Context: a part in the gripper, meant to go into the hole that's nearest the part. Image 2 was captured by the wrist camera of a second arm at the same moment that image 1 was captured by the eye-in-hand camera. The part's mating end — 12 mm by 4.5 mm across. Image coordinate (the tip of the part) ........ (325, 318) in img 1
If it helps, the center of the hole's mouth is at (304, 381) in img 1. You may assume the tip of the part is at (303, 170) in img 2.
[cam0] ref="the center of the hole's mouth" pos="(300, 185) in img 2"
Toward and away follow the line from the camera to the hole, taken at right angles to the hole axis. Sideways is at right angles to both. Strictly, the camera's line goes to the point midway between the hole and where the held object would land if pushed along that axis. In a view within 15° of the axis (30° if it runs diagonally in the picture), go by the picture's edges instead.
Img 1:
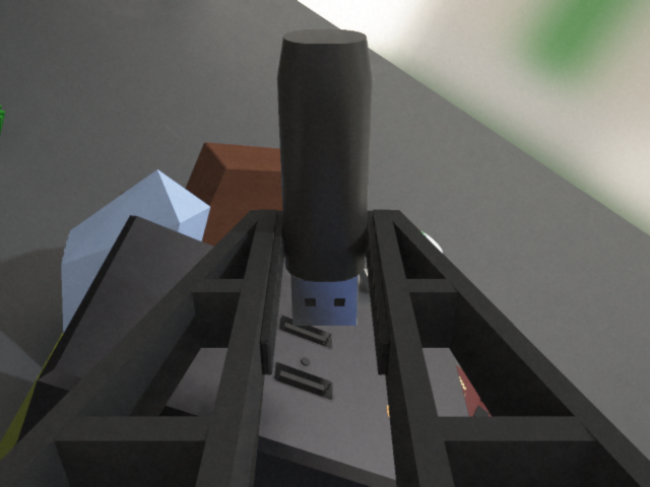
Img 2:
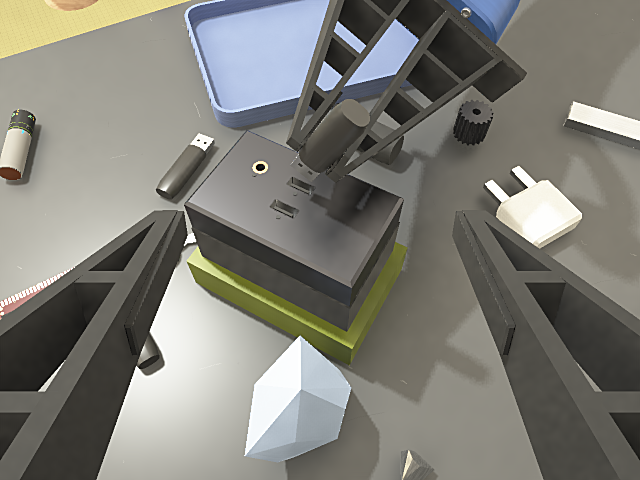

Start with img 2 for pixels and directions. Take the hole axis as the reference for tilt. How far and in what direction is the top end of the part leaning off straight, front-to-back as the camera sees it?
15° toward the camera

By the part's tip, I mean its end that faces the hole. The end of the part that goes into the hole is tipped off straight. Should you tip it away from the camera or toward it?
toward

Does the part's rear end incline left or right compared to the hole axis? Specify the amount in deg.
Right, 22°

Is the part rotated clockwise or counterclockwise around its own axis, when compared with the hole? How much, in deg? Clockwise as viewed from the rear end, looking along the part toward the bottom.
0°

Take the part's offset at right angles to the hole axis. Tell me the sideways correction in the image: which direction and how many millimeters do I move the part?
Left, 1 mm

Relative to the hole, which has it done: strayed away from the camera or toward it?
toward

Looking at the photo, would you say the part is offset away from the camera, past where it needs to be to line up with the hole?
No

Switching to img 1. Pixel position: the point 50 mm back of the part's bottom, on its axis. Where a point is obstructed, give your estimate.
(325, 47)

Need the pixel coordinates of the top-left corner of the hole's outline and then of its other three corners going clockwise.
(275, 361), (332, 382), (332, 400), (273, 380)

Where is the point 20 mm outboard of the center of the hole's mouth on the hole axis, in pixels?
(350, 309)

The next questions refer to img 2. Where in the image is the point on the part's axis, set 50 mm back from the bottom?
(353, 114)

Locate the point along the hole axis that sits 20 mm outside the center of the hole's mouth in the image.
(299, 157)

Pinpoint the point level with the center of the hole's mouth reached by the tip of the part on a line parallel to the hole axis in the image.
(303, 190)

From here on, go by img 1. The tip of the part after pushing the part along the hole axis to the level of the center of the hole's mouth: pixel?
(292, 370)

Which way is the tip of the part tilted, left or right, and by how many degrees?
Right, 24 degrees

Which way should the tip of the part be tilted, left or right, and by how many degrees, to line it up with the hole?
Left, 24 degrees
